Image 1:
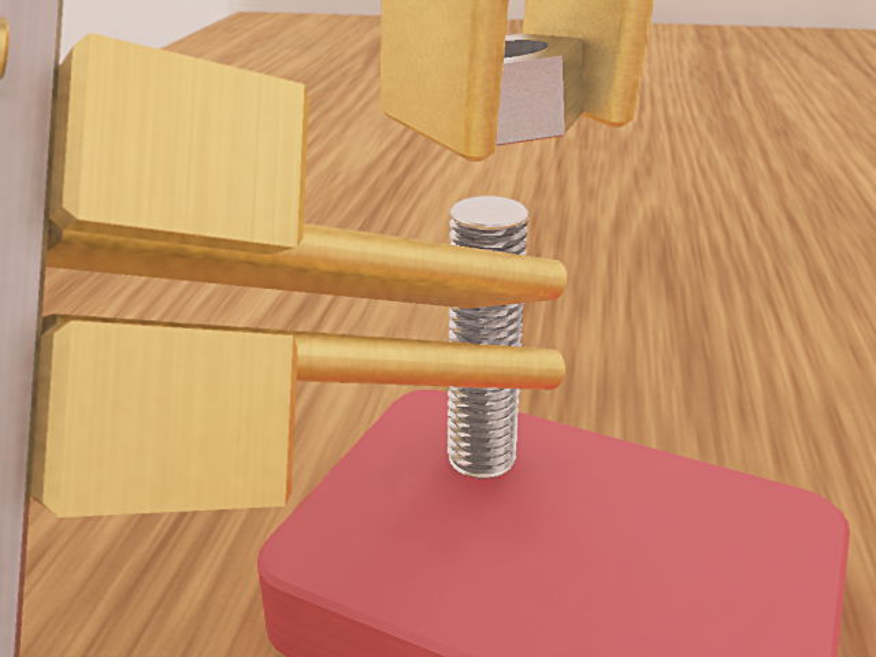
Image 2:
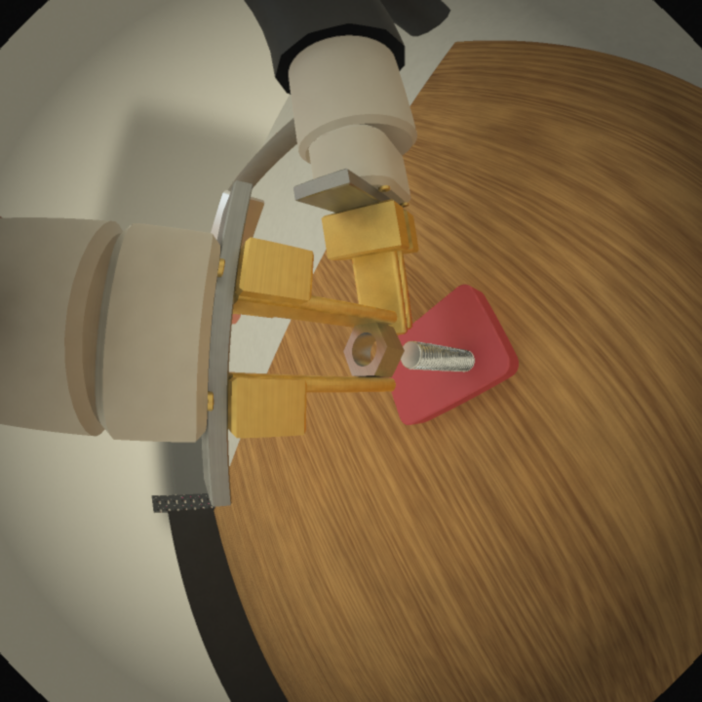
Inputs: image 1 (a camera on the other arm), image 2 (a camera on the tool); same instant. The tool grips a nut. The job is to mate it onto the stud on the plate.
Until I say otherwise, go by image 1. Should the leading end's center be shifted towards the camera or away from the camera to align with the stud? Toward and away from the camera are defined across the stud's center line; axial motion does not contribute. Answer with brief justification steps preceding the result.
Image 1: leading end at x=506, y=125, stud at x=489, y=209
Image 2: leading end at x=382, y=353, stud at x=410, y=354
Let g be the gap along the axis, d the offset away from image 1's camera, and s the offset to the right in image 1
s ≈ 2.0 mm
In image 1 it looks 11.7 mm out along the axis: 0.93 g + 0.38 d = 11.7
In image 2 it looks 10.9 mm out along the axis: 0.65 g - 0.63 d + 0.42 s = 10.9
Solving: g = 13.4 mm, d = -2.1 mm
Answer: away

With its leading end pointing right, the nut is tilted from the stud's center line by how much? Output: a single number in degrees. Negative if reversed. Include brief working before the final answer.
Leading end at x=506, y=125
10 mm back along its center line: x=501, y=50
If it were straight, that would be at x=508, y=51
The difference has a component of 7.7 px left
At about 7.55 px/mm, that's 7.7 / 7.55 = 1.0 mm
Its tail end leans asin(1.0 / 10) = 6° that way, so its leading end points right
Answer: 6

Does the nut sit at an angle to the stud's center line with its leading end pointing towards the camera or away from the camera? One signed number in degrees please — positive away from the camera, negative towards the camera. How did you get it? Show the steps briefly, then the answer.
If it were straight, the nut would be seen about 73° from end-on
It's seen about 75° from end-on
Its tail end leans 75 - 73 = 2° away from the camera, so its leading end points towards the camera
Answer: -2
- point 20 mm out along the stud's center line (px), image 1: x=493, y=73
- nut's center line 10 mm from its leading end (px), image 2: x=364, y=349
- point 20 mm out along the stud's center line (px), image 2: x=374, y=350
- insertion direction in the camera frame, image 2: [0.79, 0.08, 0.61]
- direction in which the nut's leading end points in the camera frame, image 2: [0.73, 0.14, 0.67]
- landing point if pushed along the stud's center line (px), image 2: x=404, y=355
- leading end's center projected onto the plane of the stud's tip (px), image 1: x=502, y=215
